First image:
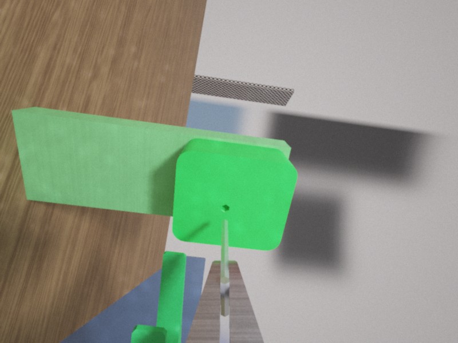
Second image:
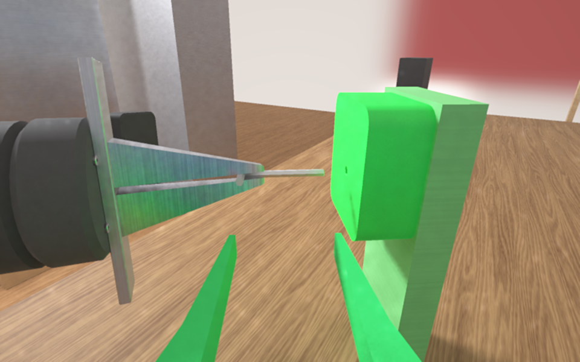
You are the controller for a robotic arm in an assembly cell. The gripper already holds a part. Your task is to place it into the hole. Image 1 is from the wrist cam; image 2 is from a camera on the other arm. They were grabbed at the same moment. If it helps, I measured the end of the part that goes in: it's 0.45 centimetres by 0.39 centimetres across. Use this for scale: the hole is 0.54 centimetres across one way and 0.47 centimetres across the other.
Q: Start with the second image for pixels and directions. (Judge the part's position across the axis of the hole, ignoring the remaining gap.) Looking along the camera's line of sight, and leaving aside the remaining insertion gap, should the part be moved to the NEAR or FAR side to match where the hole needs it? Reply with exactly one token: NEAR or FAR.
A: FAR

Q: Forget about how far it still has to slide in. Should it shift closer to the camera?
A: No

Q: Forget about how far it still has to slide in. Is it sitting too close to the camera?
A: Yes
